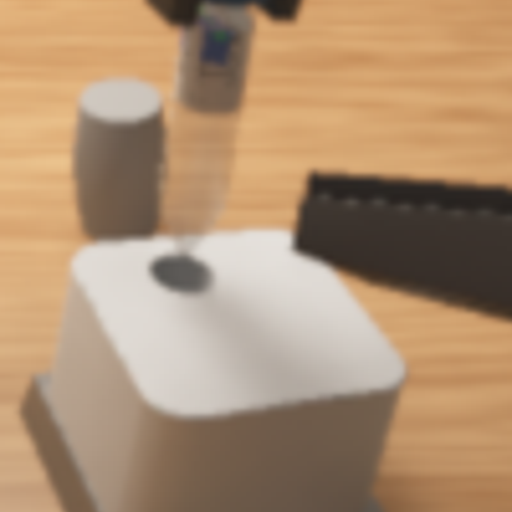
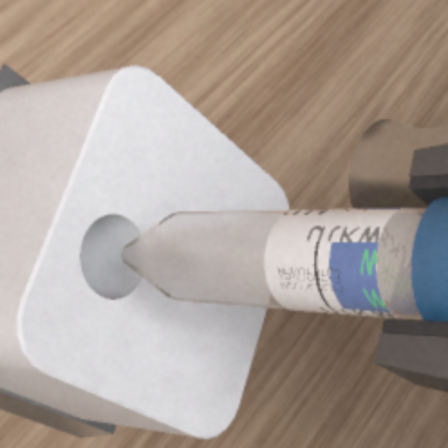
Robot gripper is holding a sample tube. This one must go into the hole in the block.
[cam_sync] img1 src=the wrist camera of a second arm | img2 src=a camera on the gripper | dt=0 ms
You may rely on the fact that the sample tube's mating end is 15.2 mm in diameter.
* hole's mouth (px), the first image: (182, 273)
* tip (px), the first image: (184, 251)
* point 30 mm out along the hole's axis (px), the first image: (207, 158)
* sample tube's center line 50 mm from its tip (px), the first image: (215, 50)
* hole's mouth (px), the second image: (114, 256)
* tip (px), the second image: (129, 254)
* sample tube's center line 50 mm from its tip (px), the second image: (359, 262)
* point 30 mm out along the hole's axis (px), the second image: (240, 256)
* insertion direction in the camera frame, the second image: [-0.84, -0.01, 0.54]
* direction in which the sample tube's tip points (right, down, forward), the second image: [-0.81, -0.03, 0.58]
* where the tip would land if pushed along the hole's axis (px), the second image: (109, 254)
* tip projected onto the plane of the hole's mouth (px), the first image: (179, 270)
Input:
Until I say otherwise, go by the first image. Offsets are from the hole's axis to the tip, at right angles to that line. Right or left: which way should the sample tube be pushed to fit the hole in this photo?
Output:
It should be pushed to the right.
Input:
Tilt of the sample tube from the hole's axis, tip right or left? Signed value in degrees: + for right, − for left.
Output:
2.9
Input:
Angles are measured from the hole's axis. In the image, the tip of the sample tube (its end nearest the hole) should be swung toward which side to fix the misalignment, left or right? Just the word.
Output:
left
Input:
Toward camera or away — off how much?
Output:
1.0 mm away from the camera.
